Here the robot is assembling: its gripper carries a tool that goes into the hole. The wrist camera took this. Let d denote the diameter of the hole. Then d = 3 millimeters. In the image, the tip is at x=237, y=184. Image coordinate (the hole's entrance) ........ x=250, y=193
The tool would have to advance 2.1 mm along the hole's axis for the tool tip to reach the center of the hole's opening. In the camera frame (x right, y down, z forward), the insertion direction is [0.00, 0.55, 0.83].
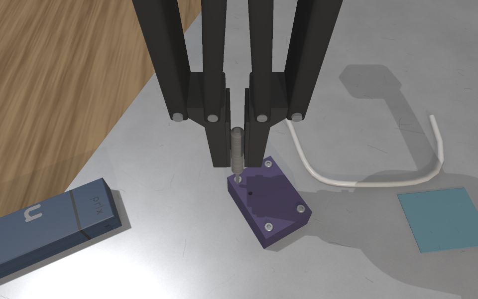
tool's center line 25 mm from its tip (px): x=237, y=165
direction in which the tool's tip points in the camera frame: [0.00, 0.55, 0.83]
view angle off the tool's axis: 27°
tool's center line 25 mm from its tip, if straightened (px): x=237, y=165
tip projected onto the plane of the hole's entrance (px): x=237, y=185

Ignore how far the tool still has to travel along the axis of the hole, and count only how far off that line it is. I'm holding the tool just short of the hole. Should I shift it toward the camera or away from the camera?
I should shift it toward the camera.

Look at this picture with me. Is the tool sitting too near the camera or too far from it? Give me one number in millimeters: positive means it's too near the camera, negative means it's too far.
-5 mm

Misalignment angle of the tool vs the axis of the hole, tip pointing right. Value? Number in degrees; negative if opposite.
0

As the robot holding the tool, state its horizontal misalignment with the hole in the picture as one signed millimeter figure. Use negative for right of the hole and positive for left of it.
+9 mm

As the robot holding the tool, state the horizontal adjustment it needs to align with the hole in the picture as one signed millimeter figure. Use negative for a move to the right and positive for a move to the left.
-9 mm
